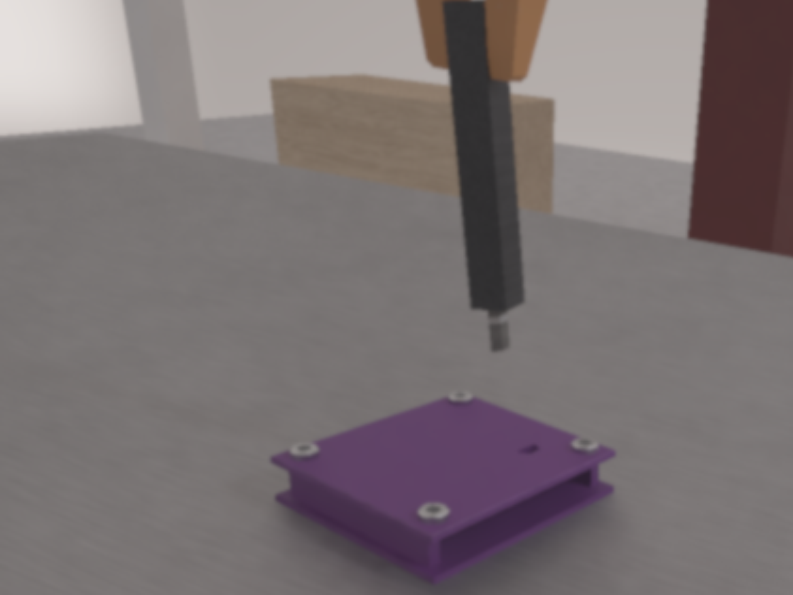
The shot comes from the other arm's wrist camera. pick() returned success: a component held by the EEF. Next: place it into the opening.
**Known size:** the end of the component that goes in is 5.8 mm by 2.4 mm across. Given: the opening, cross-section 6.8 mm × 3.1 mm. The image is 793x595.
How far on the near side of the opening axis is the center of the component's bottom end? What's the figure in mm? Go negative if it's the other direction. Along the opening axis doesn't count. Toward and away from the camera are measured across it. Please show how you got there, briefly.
Lower end at (501,349), opening at (529,449)
Gap along the axis ≈ 24.7 mm
Pushed straight in, it lands at (502,447)
Its miss has a component of 2.4 px to the far side
Scale that way ≈ 1.71 px/mm
Offset = 2.4 / 1.71 = 1.4 mm
So: -1.4
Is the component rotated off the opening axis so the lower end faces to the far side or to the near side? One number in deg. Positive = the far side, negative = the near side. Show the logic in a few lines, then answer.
If it were straight, the component would be seen about 71° from end-on
It's seen about 75° from end-on
Its top leans 75 - 71 = 4° to the far side, so its lower end points to the near side
So: -4
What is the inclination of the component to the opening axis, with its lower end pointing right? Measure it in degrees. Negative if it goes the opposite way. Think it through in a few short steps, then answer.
Lower end at (501,349)
50 mm back along its center line: (482,115)
If it were straight, that would be at (500,117)
The difference has a component of 17.8 px left
At about 4.88 px/mm, that's 17.8 / 4.88 = 3.6 mm
Its top leans asin(3.6 / 50) = 4° that way, so its lower end points right
So: 4
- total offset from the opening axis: 6.7 mm
